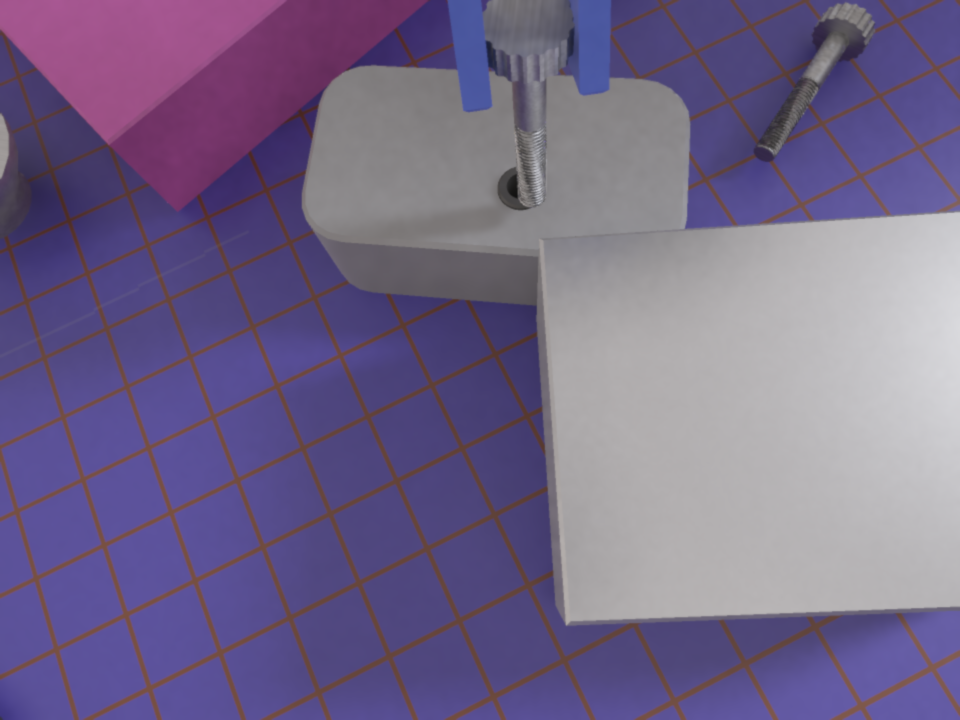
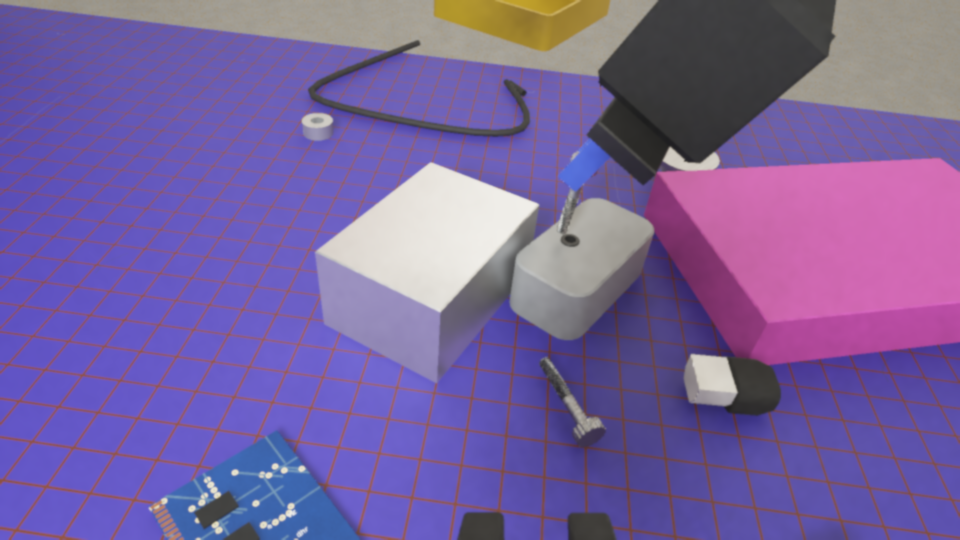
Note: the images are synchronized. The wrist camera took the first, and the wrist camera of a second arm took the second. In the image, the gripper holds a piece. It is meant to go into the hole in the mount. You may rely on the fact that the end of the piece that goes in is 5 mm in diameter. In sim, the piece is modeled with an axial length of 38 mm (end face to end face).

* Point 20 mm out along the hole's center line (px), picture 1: [519, 121]

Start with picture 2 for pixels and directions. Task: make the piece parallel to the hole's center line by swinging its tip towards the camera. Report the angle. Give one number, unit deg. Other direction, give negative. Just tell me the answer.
+1
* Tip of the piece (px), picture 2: [561, 230]
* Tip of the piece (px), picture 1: [532, 196]
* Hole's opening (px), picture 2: [570, 239]
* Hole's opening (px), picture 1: [521, 186]

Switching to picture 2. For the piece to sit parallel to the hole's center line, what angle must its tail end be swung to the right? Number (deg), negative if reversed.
-6
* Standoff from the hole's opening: 4 mm
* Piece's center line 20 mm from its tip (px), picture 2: [573, 195]
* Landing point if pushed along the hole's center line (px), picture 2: [560, 237]
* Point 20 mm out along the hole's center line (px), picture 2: [578, 202]
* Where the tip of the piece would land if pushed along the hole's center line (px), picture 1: [532, 206]
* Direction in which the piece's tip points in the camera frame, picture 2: [-0.17, 0.71, 0.68]
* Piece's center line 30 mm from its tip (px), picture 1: [528, 69]

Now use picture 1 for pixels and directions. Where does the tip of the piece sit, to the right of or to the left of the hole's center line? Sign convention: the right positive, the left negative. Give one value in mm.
+2

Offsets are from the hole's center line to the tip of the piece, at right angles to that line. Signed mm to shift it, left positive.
2 mm

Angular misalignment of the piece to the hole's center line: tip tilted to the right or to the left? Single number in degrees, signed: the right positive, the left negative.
+1
